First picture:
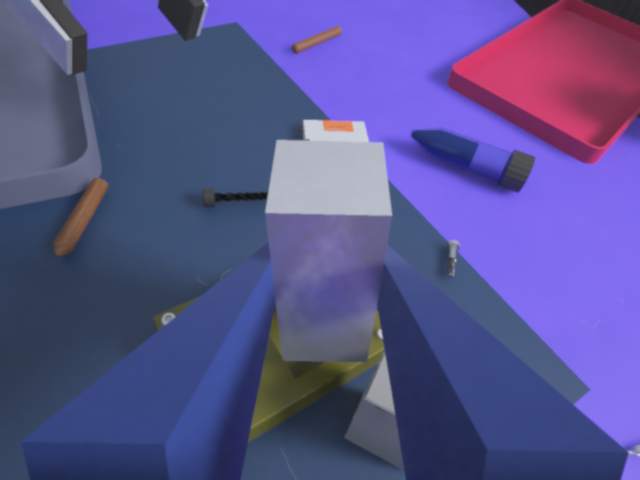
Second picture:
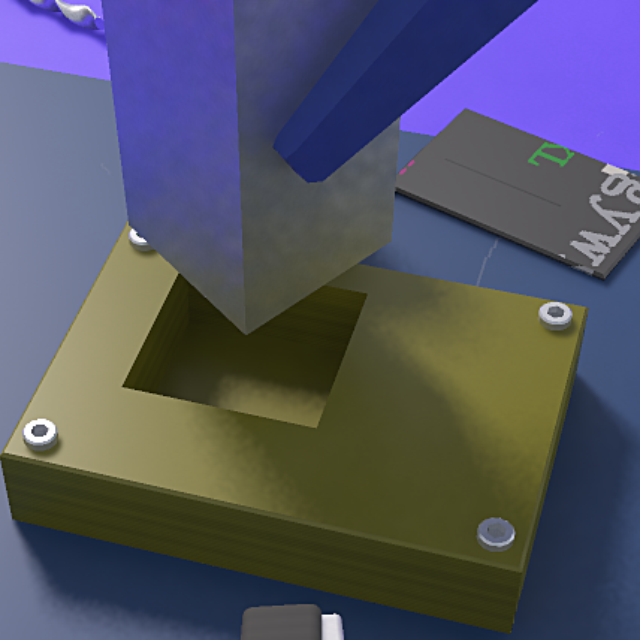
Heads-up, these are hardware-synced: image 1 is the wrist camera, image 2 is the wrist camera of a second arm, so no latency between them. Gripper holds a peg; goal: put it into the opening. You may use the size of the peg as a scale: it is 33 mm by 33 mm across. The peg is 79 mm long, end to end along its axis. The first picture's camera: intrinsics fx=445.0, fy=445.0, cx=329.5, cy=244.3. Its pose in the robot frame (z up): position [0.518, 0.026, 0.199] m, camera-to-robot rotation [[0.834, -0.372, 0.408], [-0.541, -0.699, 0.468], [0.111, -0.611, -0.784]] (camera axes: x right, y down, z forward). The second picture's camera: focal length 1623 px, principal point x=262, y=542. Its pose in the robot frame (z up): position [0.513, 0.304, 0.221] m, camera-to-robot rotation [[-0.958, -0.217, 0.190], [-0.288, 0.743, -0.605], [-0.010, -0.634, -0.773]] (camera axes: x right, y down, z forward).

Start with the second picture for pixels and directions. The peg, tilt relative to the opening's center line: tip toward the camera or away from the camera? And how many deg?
away, 7°
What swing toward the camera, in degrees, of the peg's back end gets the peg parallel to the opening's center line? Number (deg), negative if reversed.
-7
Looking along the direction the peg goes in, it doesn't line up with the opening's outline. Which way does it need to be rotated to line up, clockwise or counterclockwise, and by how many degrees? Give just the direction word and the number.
counterclockwise 34
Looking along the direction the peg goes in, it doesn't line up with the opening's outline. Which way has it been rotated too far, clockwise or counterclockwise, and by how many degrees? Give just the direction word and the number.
clockwise 34
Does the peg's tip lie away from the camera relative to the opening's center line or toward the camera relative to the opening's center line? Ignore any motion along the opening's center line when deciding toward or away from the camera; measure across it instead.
away
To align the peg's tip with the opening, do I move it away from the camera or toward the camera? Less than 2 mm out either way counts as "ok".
toward
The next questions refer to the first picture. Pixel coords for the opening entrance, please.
x=309, y=326
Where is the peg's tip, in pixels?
x=325, y=325
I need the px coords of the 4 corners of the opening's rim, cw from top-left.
x=255, y=313, x=321, y=281, x=363, y=339, x=295, y=378
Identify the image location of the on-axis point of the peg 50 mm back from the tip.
x=327, y=243
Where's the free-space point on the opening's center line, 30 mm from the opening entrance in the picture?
x=315, y=291
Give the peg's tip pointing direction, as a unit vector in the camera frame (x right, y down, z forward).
[-0.02, 0.68, 0.73]
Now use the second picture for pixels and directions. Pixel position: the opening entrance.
x=247, y=339
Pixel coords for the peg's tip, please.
x=259, y=233
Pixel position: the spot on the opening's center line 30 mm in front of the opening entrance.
x=244, y=207
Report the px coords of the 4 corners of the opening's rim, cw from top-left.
x=185, y=258, x=367, y=293, x=316, y=428, x=121, y=387
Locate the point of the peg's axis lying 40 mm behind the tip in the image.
x=254, y=55
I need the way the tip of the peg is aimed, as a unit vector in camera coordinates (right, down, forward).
[0.02, 0.53, 0.85]
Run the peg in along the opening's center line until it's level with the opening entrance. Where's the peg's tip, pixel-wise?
x=260, y=303
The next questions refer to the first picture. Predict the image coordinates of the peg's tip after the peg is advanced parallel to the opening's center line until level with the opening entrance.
x=321, y=342
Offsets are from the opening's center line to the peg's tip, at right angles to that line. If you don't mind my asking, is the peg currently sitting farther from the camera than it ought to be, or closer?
closer
